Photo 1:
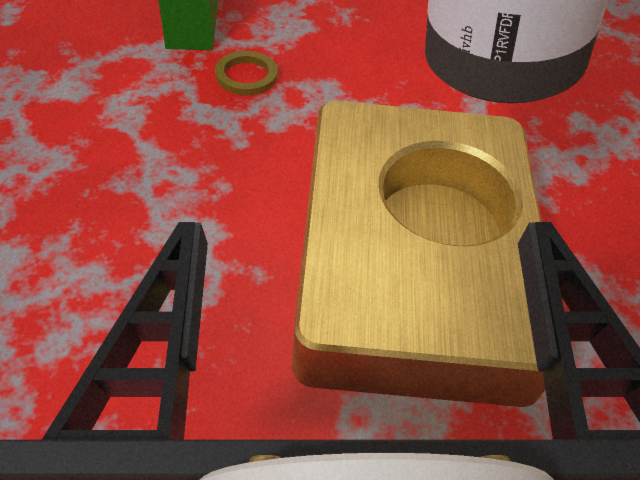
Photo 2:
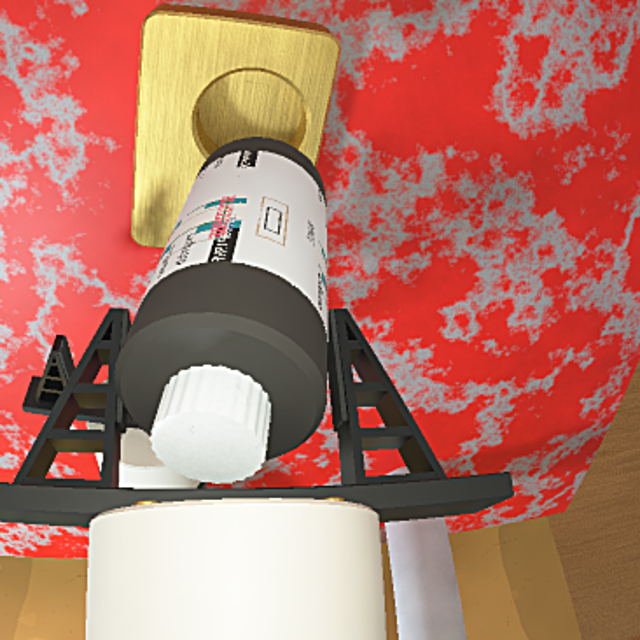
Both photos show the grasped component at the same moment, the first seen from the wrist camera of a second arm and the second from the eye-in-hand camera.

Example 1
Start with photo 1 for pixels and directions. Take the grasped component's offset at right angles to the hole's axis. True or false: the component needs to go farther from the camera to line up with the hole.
True
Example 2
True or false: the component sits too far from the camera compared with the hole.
False
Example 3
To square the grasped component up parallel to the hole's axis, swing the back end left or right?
Right
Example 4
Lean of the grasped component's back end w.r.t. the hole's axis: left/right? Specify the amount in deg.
Left, 7 degrees
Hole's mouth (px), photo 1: [450, 189]
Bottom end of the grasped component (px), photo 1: [504, 57]
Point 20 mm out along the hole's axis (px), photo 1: [463, 149]
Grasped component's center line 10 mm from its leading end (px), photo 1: [509, 26]
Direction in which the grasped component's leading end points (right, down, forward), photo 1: [0.06, 0.63, 0.78]
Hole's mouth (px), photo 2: [251, 125]
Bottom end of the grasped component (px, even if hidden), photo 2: [260, 196]
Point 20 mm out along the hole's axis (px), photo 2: [252, 141]
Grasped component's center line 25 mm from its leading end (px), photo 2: [252, 231]
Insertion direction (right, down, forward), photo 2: [0.06, -0.65, 0.76]
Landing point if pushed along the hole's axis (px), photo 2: [254, 135]
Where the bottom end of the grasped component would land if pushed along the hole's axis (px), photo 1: [457, 199]
